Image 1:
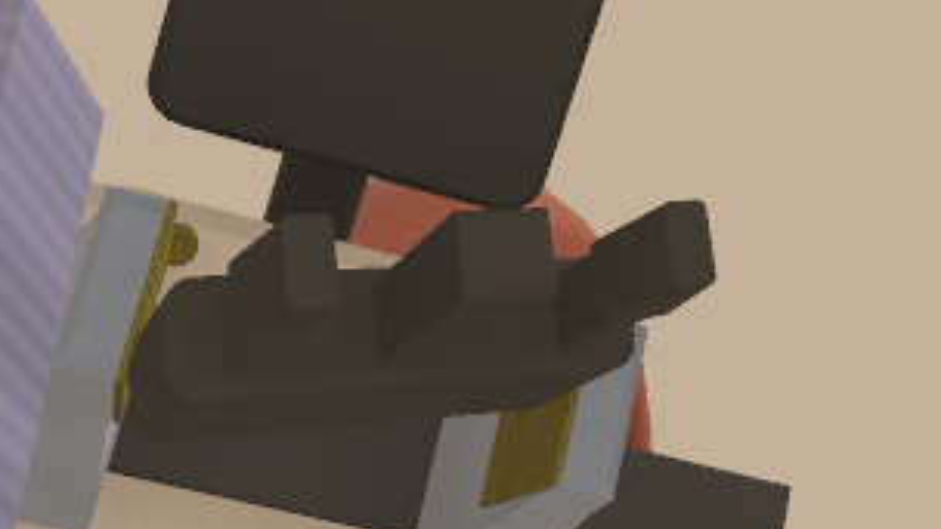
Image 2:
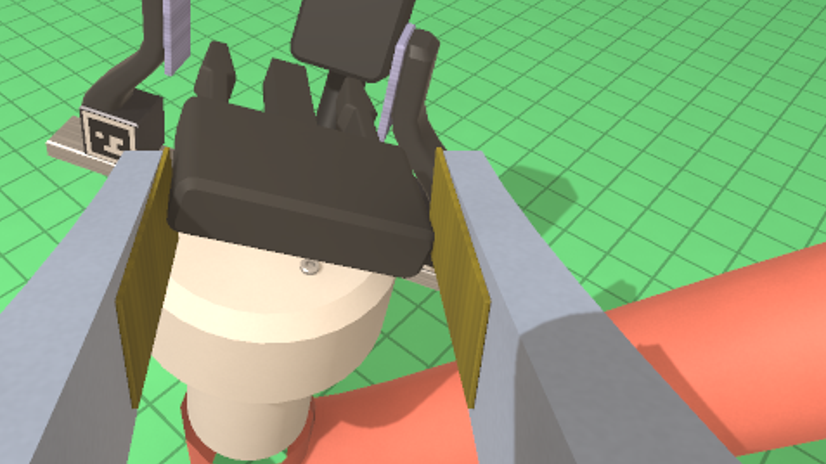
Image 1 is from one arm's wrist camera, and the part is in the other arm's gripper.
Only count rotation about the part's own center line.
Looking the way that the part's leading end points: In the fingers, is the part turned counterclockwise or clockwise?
Clockwise
